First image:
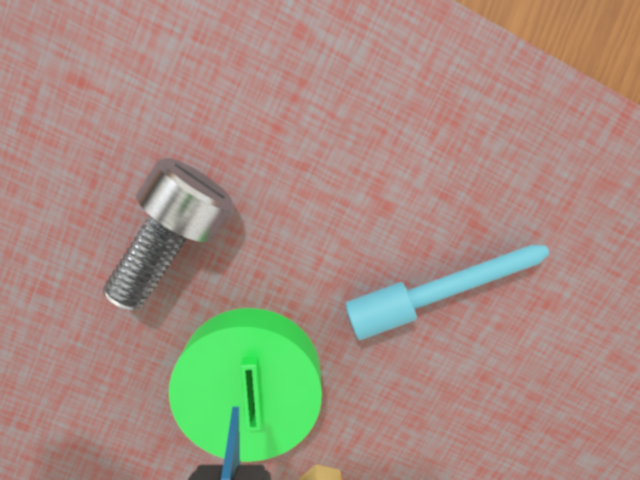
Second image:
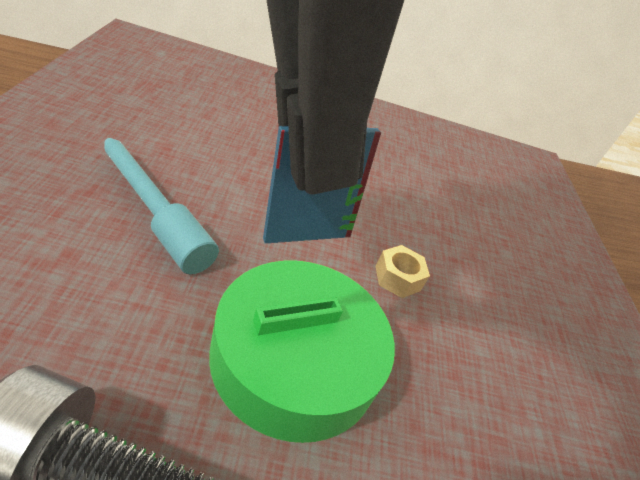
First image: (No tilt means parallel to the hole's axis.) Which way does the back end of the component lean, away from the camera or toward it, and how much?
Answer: Toward the camera, 3.7 degrees.
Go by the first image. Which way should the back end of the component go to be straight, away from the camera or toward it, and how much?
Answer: Away from the camera, 3.7 degrees.
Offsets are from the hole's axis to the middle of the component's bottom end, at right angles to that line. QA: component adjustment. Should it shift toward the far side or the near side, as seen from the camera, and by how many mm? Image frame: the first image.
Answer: Far side, 5.8 mm
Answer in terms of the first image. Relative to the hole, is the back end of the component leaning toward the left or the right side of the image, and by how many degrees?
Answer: Toward the right side, 3.5 degrees
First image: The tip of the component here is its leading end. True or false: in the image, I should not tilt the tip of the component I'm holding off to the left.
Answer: True
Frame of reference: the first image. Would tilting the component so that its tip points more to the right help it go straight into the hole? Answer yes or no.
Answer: yes
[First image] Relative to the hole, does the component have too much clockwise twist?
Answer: Yes.
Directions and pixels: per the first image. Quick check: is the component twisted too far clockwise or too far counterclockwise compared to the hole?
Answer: clockwise
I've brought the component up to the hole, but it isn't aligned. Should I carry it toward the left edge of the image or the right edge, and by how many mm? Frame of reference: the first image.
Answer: The right edge, 1.8 mm
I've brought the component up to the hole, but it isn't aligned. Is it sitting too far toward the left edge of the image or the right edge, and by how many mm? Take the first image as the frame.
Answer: The left edge, 1.8 mm
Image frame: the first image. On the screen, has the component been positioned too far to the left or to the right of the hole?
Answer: It has been positioned too far to the left.
